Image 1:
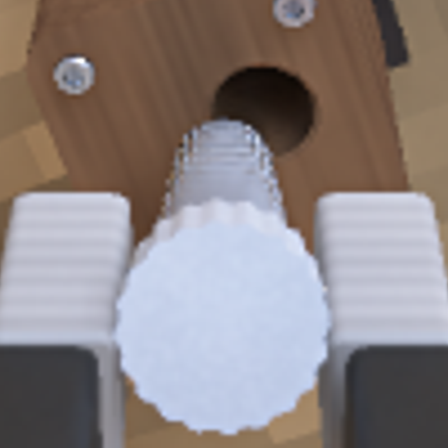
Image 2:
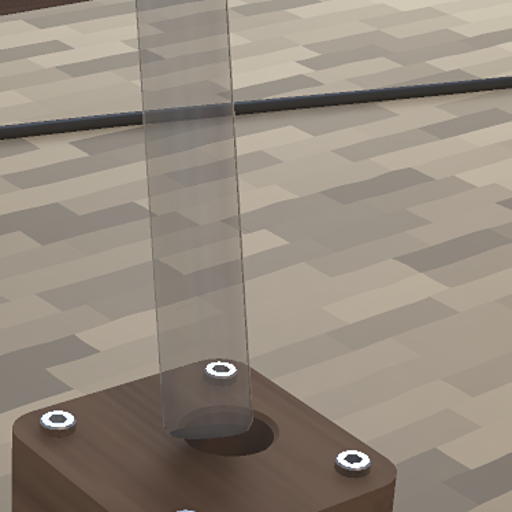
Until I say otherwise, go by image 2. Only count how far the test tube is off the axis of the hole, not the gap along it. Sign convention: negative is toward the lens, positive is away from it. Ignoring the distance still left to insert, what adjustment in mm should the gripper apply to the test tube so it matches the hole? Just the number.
6.3
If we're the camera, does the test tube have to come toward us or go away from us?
away from us
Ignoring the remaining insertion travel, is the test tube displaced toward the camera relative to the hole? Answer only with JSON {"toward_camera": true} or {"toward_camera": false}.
{"toward_camera": true}
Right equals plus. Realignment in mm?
2.5 mm
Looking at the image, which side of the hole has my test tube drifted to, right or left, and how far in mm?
Left, 2.5 mm
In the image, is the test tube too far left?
Yes
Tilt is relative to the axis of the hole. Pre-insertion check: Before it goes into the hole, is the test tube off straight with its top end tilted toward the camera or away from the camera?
Its top end is tilted 20° away from the camera.
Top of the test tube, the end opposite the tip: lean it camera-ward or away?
Camera-ward
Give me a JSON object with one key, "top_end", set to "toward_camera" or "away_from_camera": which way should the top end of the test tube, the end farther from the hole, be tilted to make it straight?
{"top_end": "toward_camera"}
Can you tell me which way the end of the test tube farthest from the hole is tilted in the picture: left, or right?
Left
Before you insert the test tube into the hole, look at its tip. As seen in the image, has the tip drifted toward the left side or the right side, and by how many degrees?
The right side, 7 degrees
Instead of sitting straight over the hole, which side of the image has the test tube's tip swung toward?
Right
